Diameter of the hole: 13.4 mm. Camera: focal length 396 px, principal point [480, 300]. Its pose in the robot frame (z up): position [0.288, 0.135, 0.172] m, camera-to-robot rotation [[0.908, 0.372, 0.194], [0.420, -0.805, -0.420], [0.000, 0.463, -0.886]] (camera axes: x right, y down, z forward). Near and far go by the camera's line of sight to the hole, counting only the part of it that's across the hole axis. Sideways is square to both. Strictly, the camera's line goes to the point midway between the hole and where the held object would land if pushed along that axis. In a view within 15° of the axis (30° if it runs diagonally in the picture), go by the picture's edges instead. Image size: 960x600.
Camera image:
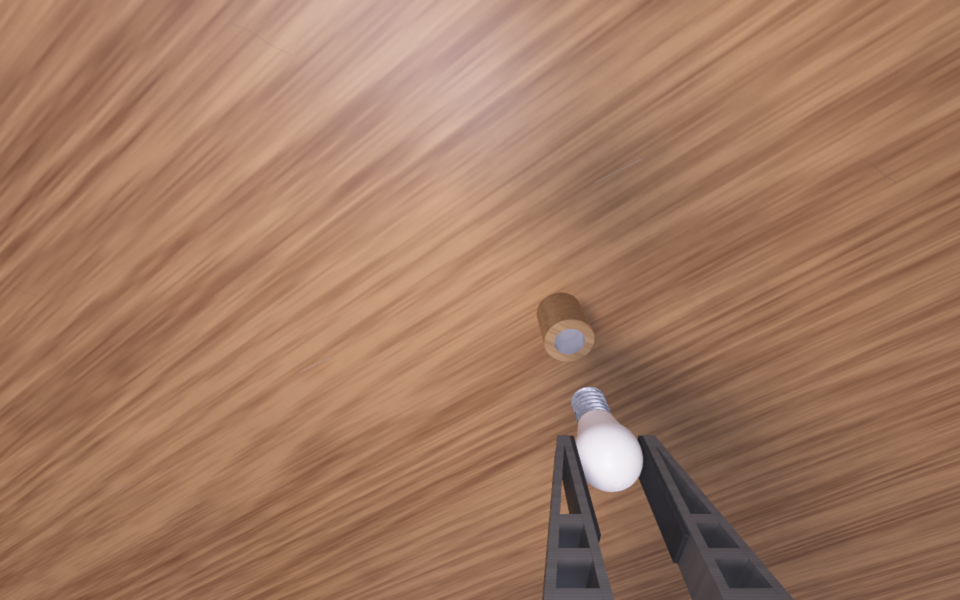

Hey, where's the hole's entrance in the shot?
[569, 341]

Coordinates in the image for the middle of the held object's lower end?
[587, 398]

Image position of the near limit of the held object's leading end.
[583, 387]

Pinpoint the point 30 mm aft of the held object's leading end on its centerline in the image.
[612, 469]

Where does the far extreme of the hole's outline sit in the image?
[573, 353]

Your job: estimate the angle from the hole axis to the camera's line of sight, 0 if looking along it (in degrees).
36 degrees

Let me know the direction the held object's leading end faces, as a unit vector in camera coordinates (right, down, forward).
[0.00, -0.46, 0.89]

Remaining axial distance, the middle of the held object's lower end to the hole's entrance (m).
0.0364 m

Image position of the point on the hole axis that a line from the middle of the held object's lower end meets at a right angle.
[589, 398]

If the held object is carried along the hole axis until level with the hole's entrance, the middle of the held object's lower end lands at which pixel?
[567, 342]

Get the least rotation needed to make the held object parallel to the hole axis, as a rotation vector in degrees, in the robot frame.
[0, 0, 0]

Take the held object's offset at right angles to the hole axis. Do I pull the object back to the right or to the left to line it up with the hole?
right

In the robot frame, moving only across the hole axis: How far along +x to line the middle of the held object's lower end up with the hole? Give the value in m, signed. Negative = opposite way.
0.0007

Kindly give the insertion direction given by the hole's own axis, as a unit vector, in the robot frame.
[0.00, 0.00, -1.00]
